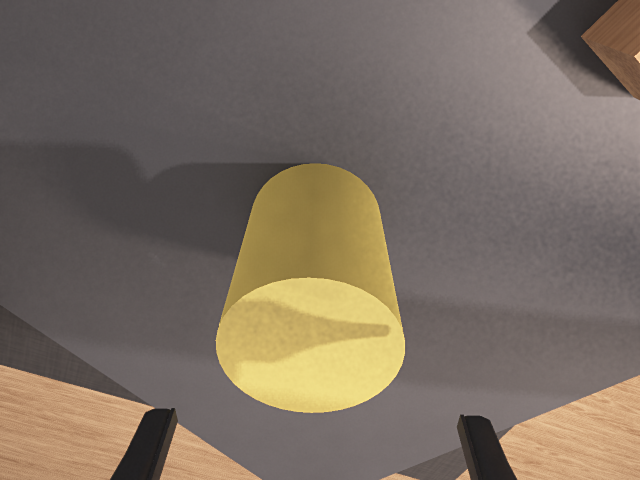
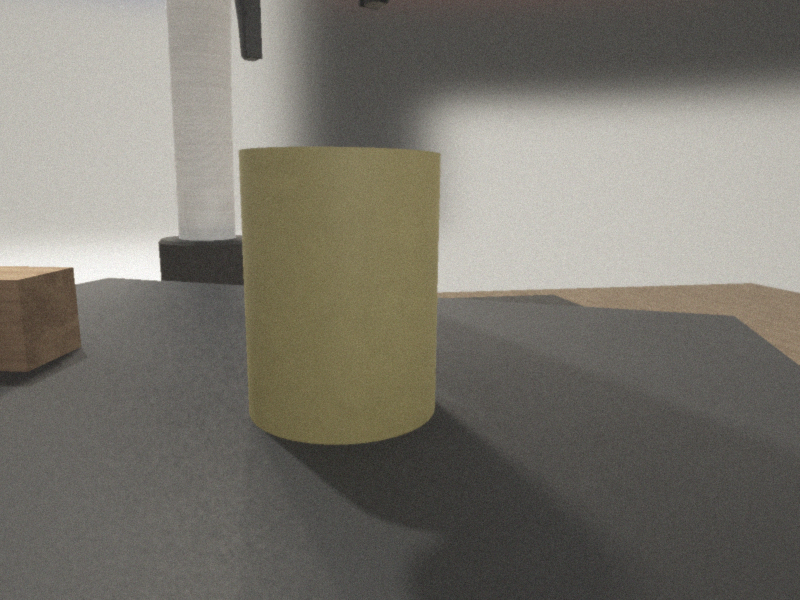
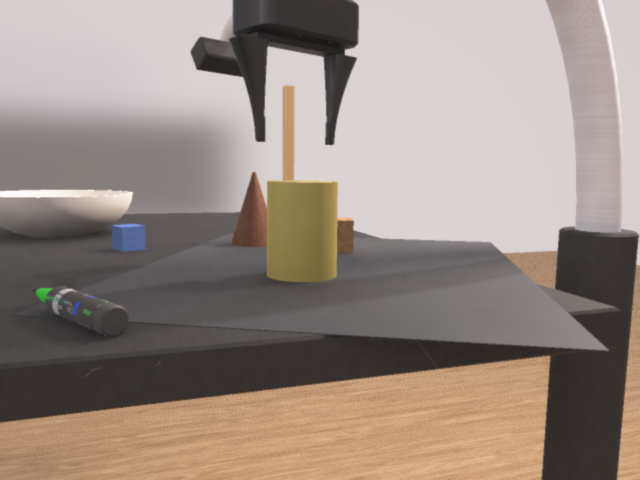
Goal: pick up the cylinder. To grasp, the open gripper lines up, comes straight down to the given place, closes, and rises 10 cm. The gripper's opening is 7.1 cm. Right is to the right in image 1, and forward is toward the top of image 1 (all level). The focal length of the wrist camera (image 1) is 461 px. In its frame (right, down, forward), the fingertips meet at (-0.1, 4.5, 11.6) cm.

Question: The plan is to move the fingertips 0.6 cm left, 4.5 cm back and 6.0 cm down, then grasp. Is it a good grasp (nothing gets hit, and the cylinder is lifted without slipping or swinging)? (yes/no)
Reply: no

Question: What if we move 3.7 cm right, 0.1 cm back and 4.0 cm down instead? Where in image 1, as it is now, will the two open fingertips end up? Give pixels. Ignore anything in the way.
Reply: (323, 311) and (541, 316)

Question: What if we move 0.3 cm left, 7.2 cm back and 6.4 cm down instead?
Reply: (234, 393) and (391, 397)

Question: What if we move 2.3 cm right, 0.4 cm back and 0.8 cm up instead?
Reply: (265, 454) and (560, 461)

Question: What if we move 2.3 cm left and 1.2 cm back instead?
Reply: (98, 441) and (364, 447)
